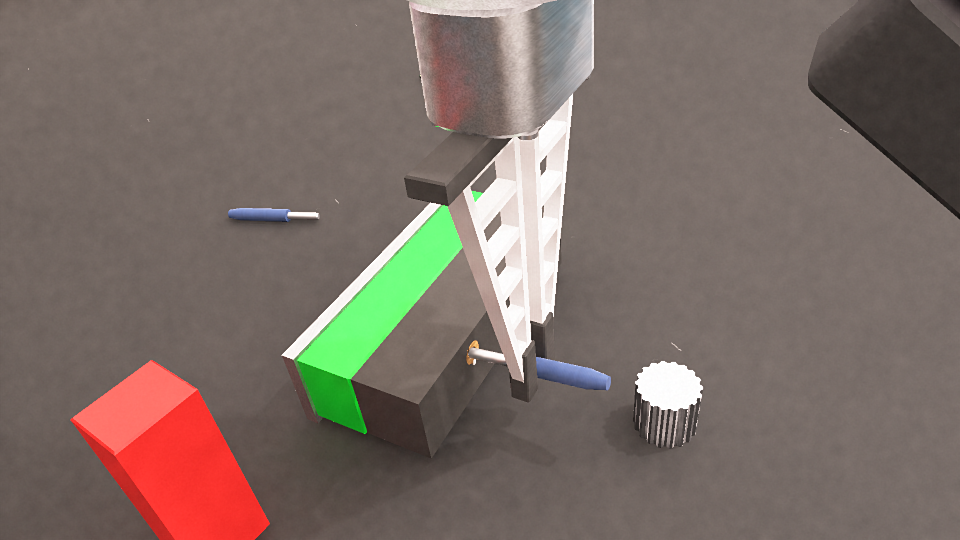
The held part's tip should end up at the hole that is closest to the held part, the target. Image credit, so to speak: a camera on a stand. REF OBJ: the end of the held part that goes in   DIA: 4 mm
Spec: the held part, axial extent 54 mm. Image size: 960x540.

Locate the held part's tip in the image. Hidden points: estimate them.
(470, 352)
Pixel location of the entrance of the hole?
(472, 352)
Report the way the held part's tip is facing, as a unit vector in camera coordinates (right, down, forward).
[-0.86, -0.13, 0.50]
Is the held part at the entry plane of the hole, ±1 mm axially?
Yes
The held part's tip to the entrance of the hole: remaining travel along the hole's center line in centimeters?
0.03 cm
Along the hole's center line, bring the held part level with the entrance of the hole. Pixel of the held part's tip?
(469, 352)
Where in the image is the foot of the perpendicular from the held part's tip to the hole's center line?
(473, 352)
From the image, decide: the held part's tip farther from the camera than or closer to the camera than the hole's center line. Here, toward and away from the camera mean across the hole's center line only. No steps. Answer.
Closer
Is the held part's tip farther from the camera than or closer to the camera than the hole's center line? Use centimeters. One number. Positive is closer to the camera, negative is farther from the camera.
0.28
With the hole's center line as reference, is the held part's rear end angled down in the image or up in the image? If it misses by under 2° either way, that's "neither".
Up
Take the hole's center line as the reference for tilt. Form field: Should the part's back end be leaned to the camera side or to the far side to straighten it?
The back end should be leaned 6° to the far side.
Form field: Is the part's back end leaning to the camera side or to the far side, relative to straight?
The back end leans 6° to the camera side.
